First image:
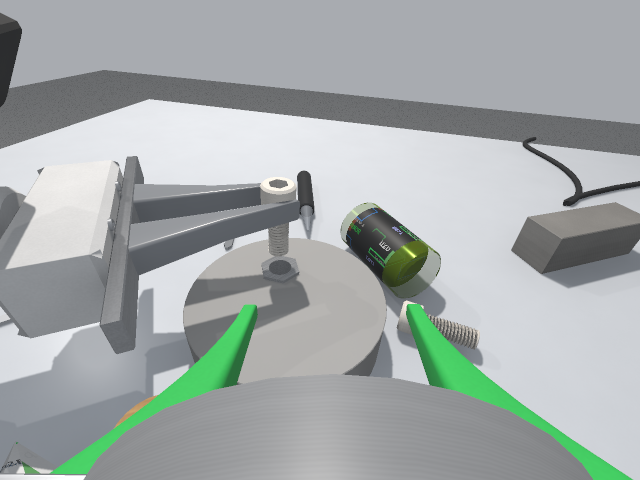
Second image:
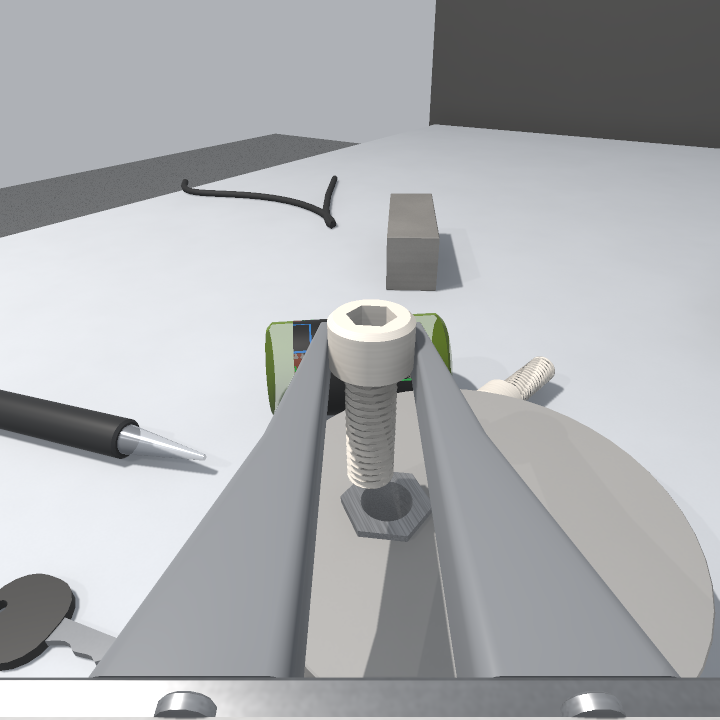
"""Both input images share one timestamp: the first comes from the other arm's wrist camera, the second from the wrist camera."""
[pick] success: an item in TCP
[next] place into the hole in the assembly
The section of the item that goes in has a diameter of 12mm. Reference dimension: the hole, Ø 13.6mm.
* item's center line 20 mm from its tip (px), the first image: [278, 222]
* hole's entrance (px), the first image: [280, 267]
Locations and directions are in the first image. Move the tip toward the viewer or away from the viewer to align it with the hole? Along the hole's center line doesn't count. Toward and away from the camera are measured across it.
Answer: toward
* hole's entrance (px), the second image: [386, 500]
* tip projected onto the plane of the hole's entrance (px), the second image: [370, 498]
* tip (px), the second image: [370, 473]
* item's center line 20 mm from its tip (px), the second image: [370, 409]
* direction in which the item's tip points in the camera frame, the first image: [-0.07, 0.81, 0.59]
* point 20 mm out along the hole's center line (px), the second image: [387, 442]
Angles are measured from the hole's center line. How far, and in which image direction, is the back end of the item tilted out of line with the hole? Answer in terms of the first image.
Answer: 1.7° to the right
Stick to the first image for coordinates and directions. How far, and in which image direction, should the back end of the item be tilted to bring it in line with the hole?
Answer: 1.7° to the left
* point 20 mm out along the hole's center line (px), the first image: [279, 240]
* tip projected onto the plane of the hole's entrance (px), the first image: [279, 262]
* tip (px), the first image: [278, 250]
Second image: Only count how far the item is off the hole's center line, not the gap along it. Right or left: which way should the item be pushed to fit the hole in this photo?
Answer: It should be pushed to the right.
